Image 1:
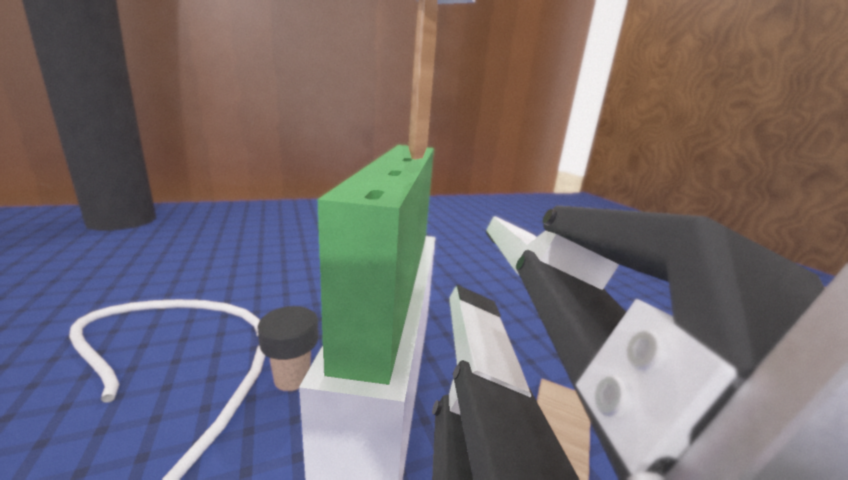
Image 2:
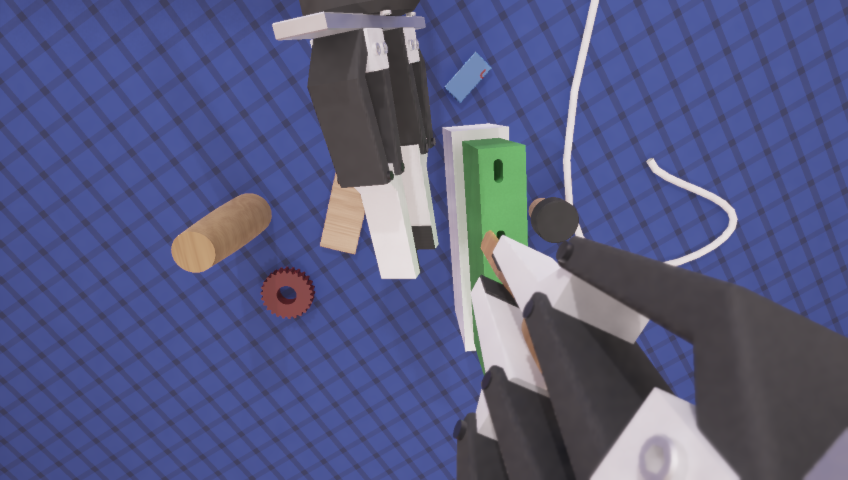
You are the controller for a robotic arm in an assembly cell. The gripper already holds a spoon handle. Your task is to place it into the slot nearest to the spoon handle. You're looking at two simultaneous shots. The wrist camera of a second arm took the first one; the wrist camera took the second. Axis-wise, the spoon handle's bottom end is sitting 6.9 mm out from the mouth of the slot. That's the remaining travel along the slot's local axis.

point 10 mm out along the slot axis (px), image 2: x=505, y=247
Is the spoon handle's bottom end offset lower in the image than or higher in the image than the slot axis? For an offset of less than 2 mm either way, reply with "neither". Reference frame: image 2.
higher
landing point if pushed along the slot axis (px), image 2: x=483, y=234
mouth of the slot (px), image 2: x=501, y=241
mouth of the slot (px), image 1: x=394, y=173
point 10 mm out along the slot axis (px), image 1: x=396, y=145
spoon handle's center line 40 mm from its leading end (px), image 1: x=426, y=30
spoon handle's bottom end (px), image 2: x=485, y=238
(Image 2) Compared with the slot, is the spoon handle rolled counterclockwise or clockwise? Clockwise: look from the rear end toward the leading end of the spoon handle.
clockwise
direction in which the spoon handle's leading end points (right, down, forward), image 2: [-0.04, -0.27, 0.96]
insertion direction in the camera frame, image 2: [-0.04, -0.27, 0.96]
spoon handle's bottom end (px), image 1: x=417, y=158
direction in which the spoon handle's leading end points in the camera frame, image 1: [-0.08, 0.93, 0.37]
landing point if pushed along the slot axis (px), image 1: x=415, y=177
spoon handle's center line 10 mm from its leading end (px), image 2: x=489, y=244
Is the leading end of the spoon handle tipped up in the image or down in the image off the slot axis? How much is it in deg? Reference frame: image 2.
0°
